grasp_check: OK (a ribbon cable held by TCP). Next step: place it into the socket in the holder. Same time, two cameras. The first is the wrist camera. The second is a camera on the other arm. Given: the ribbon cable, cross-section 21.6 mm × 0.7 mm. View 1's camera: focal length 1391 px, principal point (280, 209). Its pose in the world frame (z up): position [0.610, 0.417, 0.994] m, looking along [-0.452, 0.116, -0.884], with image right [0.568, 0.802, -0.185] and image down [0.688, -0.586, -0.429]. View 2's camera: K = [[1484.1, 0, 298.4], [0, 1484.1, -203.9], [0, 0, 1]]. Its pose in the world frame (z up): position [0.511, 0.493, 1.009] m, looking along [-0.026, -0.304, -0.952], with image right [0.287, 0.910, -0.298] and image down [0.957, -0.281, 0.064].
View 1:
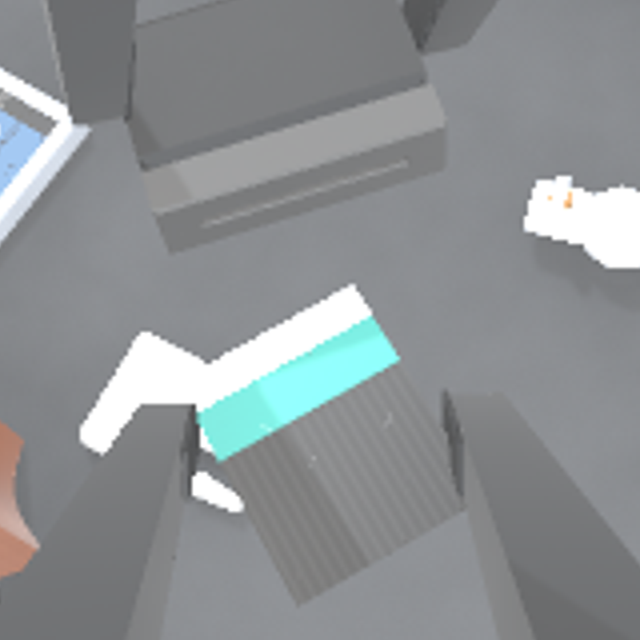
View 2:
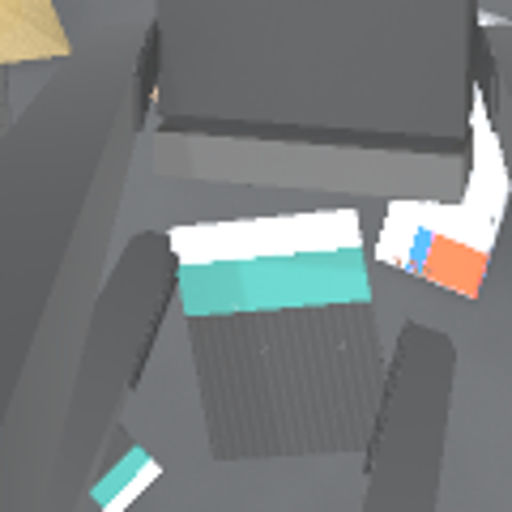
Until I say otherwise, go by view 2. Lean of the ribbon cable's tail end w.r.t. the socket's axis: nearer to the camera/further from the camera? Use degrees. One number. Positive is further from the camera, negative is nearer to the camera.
-4
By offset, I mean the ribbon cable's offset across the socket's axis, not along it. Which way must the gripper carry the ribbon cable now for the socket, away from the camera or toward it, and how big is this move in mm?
Toward the camera, 12.5 mm.
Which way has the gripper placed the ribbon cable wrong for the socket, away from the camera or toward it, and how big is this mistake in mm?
Away from the camera, 12.5 mm.
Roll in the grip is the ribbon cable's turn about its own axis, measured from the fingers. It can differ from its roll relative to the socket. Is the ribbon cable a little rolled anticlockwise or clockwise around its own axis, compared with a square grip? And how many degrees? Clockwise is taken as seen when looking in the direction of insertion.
anticlockwise, 6 degrees
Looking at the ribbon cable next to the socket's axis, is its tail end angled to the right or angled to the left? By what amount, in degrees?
right, 11 degrees
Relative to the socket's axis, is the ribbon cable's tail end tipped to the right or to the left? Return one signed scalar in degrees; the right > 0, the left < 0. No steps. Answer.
11
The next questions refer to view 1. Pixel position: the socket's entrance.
(305, 191)
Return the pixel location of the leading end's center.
(265, 334)
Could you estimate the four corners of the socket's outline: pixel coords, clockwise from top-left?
(202, 220), (407, 157), (407, 163), (203, 226)
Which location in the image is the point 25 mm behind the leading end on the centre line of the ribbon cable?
(383, 535)
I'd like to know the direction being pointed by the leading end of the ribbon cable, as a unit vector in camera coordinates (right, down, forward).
[-0.47, -0.76, 0.45]
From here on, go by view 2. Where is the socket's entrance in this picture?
(315, 175)
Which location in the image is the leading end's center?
(261, 219)
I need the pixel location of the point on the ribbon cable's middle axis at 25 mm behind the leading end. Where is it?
(302, 438)
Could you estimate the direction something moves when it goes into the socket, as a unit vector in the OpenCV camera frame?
[0.01, -1.00, -0.09]
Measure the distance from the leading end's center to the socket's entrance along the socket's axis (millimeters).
9.4 mm
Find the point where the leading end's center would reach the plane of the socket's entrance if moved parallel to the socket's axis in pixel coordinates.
(262, 136)
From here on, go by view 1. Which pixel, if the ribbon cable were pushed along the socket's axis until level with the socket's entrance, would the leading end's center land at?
(241, 259)
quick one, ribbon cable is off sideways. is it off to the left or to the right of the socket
to the left
